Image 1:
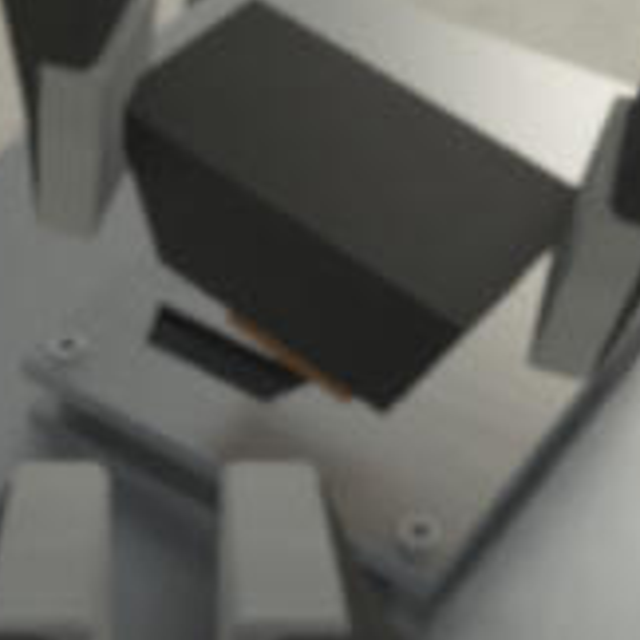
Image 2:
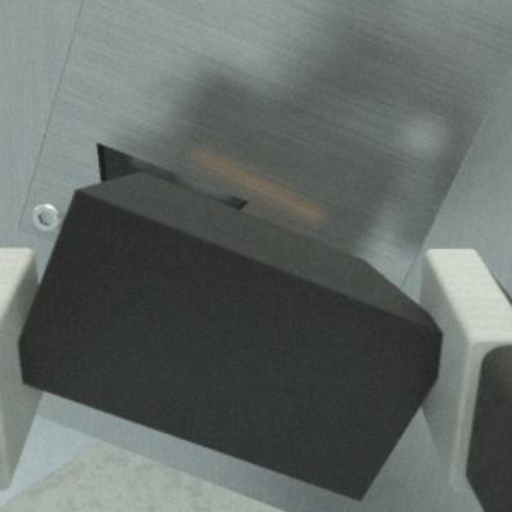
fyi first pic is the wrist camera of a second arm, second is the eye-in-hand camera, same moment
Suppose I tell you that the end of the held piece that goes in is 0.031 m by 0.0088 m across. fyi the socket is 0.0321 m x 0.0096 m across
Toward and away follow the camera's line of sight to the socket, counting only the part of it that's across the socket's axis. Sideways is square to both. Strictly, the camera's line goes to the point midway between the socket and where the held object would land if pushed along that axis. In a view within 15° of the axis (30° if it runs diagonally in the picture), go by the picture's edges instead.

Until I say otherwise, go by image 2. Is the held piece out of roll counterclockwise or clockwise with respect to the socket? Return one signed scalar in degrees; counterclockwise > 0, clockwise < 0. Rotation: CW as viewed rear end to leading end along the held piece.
-3

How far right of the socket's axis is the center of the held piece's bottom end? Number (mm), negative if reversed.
15.7

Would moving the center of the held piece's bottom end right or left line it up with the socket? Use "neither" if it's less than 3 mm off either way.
Left

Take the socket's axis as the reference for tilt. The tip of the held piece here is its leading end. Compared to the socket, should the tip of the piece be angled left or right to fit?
Right.

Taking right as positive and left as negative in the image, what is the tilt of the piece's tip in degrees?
-8°
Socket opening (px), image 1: (220, 355)
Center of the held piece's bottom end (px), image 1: (302, 348)
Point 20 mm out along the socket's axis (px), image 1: (221, 262)
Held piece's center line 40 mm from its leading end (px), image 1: (350, 152)
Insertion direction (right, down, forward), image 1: [0.03, 0.66, 0.75]
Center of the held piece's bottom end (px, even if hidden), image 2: (230, 244)
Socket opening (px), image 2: (164, 193)
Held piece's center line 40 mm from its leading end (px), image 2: (230, 356)
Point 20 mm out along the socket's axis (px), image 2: (142, 227)
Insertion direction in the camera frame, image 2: [0.13, -0.36, 0.92]
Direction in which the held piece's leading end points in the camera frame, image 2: [0.00, -0.41, 0.91]
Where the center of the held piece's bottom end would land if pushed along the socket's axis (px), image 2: (237, 224)
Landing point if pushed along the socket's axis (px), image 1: (299, 398)
